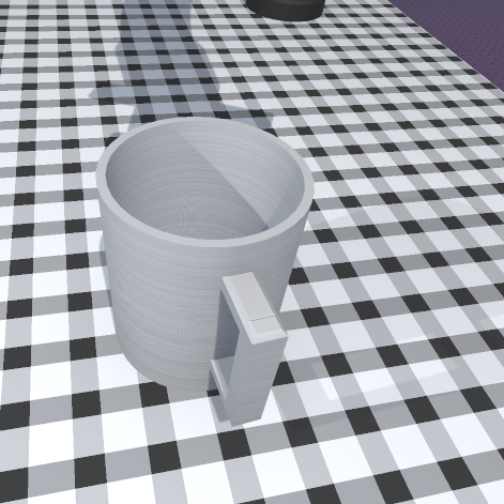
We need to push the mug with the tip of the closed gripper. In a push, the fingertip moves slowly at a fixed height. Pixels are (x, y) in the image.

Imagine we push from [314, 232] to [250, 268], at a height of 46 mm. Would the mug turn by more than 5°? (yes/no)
yes
